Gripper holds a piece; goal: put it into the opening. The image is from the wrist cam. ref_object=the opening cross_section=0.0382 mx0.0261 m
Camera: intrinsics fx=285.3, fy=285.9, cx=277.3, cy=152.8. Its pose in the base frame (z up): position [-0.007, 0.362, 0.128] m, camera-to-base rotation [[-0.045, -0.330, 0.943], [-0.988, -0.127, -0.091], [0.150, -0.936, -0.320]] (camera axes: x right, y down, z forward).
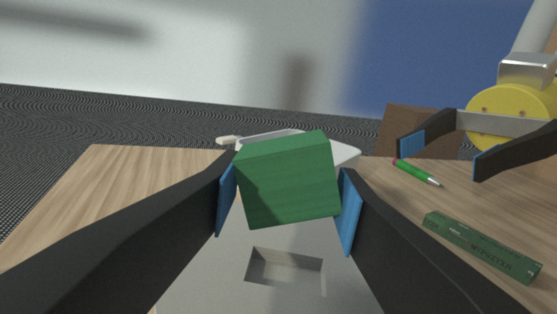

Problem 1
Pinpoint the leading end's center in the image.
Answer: (294, 209)
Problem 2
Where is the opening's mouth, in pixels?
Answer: (286, 268)
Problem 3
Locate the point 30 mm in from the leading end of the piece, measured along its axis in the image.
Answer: (280, 142)
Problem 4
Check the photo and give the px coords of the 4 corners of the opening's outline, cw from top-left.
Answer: (253, 245), (323, 258), (326, 297), (243, 280)
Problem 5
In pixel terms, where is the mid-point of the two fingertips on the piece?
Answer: (287, 181)
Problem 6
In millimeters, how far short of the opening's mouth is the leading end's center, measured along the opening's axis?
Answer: 37 mm
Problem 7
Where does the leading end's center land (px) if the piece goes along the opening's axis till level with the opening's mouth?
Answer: (281, 278)
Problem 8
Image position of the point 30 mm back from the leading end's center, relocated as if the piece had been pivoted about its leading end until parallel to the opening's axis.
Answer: (307, 143)
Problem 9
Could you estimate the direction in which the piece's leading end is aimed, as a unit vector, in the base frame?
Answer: [-0.10, -0.34, -0.93]
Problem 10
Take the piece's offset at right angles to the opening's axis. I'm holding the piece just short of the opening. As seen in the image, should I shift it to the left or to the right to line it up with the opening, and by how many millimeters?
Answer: To the right, 1 mm
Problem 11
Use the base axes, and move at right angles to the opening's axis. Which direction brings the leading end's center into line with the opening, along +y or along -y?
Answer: -y
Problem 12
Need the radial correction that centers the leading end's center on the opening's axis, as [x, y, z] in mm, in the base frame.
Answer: [6.4, -2.8, 0.0]
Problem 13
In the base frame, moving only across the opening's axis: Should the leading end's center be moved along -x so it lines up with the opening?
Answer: no
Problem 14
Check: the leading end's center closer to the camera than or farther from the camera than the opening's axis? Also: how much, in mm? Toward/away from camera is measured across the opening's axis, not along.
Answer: closer, 7 mm
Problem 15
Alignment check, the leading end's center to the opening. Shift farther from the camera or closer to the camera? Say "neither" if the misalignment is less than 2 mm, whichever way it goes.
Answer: farther
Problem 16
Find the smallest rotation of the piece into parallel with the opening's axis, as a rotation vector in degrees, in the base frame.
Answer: [20, -6, 0]
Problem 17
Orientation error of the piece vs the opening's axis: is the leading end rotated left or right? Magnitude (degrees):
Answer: right, 21 deg
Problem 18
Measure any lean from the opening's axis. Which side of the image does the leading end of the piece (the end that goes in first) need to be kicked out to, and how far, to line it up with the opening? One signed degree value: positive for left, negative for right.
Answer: 21°
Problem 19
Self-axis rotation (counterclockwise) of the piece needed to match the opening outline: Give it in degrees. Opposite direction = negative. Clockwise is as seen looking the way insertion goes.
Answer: -4
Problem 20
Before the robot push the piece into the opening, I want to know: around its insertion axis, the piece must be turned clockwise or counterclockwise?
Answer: Clockwise
